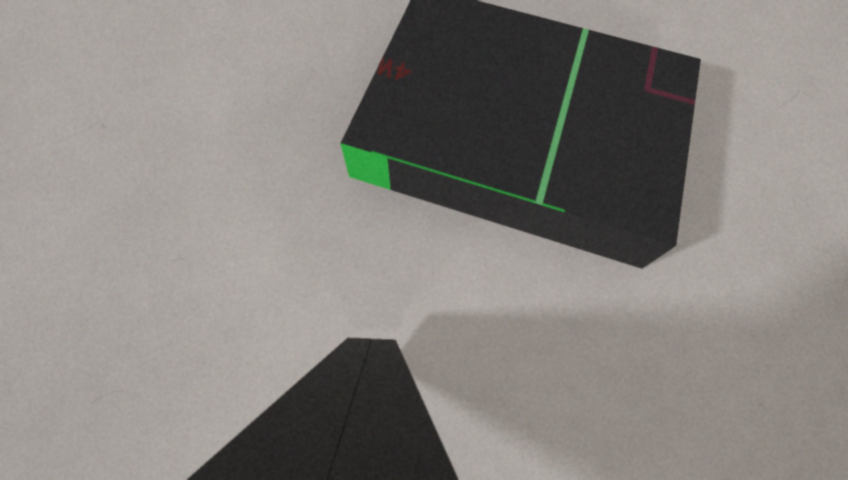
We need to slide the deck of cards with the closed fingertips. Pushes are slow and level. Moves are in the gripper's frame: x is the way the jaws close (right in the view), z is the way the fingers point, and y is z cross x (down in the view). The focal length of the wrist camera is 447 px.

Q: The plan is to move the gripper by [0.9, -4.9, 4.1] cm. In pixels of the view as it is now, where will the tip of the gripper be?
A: [422, 124]

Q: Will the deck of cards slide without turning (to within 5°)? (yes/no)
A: no

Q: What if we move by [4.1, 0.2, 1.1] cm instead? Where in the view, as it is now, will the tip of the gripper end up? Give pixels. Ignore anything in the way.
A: [540, 346]
